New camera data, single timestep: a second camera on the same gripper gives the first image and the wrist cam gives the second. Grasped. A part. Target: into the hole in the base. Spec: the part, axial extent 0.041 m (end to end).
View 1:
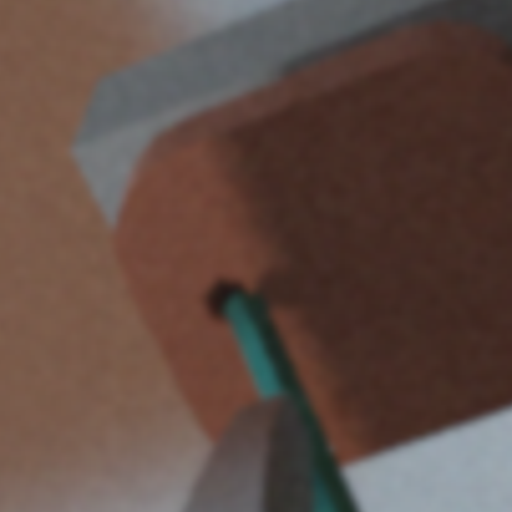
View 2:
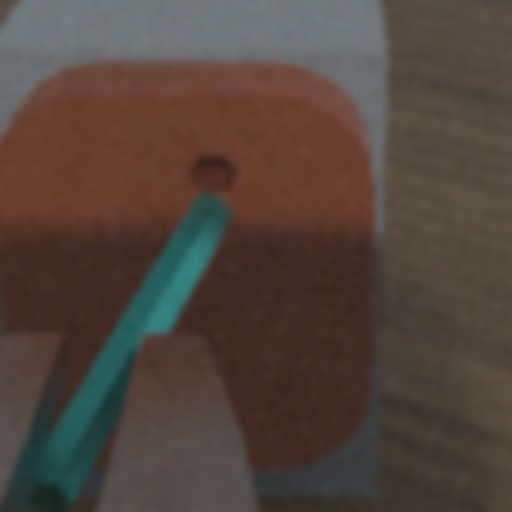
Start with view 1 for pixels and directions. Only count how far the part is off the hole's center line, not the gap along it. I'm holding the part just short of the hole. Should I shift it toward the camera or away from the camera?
I should shift it away from the camera.

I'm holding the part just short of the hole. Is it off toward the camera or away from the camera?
It's off toward the camera.

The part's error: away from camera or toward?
Toward the camera.

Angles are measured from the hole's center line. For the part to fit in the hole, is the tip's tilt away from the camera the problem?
No

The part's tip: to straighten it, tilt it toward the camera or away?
Away, by 8.9°.

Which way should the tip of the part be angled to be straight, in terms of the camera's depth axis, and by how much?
Away from the camera, 8.9°

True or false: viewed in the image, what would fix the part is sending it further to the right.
False

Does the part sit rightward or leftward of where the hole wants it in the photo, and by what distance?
Rightward, 1.8 mm

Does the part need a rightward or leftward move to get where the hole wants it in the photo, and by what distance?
Leftward, 1.8 mm

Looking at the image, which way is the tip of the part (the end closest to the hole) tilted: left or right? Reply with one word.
left

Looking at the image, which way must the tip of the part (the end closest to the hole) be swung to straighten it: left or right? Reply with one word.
right

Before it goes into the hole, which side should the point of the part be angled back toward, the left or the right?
It should be angled back toward the right.
